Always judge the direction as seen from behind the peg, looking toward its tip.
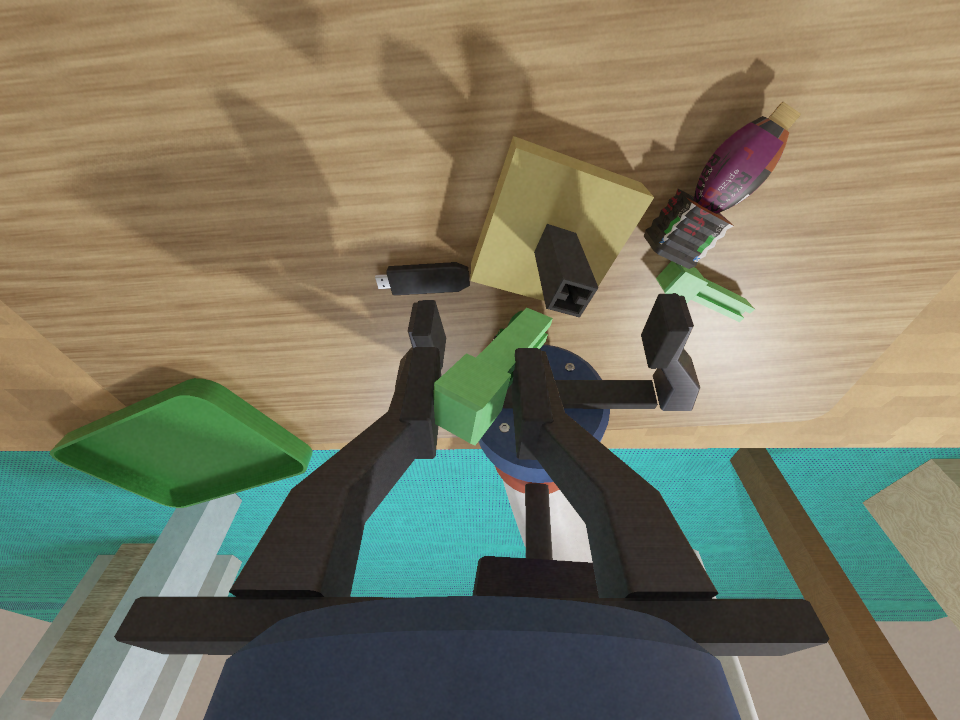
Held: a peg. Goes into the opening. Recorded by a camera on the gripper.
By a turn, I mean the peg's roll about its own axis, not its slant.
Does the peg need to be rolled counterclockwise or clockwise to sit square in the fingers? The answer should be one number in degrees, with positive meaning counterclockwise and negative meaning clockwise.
9

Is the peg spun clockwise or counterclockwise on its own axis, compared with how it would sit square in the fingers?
clockwise
